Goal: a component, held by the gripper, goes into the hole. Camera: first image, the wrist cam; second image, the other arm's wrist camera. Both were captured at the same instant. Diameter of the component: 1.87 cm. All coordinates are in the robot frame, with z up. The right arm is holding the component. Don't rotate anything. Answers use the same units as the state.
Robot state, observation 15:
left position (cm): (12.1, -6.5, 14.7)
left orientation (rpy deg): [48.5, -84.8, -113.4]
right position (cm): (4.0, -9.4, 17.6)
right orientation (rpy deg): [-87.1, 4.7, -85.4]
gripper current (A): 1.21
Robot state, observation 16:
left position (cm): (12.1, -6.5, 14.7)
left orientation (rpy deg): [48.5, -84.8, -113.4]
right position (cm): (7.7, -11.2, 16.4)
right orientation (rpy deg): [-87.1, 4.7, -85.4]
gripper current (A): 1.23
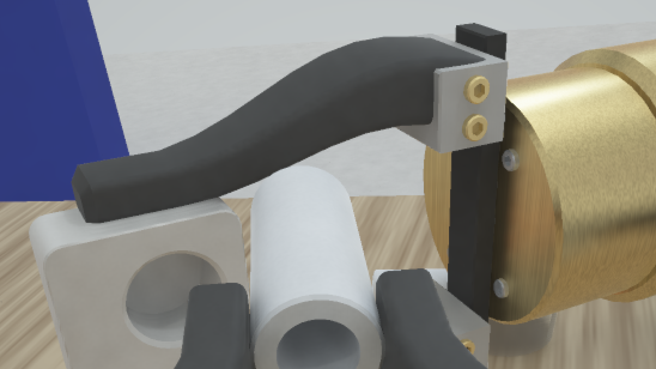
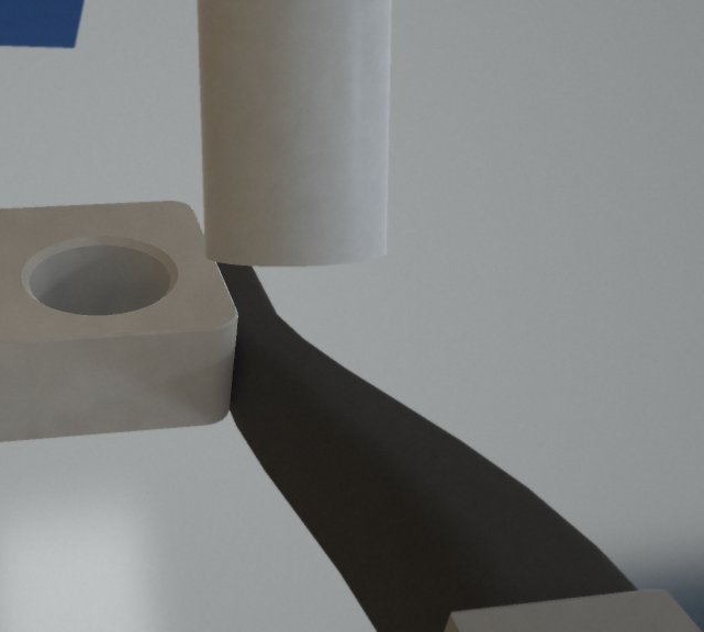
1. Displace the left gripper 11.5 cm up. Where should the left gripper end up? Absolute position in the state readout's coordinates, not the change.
(12.1, -6.5, 26.2)
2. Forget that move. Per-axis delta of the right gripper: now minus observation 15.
(3.7, -1.8, -1.2)
